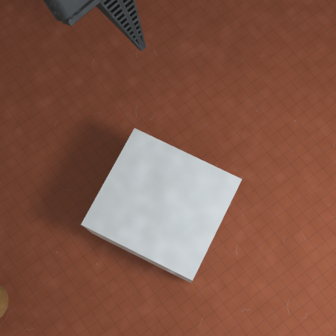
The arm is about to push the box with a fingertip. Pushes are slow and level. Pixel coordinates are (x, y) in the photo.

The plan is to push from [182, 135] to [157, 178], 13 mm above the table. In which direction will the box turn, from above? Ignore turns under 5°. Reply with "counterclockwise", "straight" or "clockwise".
counterclockwise
